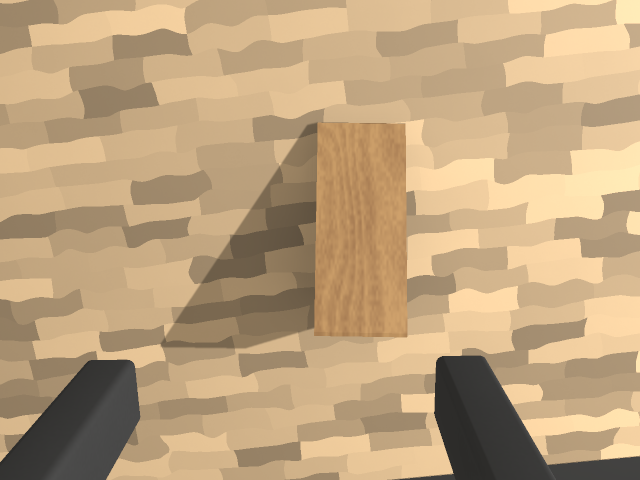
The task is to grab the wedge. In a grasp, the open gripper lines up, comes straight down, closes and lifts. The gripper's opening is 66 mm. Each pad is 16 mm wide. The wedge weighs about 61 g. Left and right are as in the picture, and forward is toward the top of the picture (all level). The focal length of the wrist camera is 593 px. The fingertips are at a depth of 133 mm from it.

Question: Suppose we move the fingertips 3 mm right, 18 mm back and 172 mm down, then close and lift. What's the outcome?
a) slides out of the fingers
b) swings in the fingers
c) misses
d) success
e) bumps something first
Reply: e

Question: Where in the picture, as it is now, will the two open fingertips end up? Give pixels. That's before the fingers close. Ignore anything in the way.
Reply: [251, 255] and [379, 253]

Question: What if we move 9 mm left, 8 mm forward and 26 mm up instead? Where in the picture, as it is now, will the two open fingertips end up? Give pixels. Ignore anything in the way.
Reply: [43, 417] and [413, 414]

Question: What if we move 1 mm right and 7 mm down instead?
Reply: [153, 374] and [433, 371]

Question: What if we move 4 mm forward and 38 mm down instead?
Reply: [179, 311] and [411, 308]
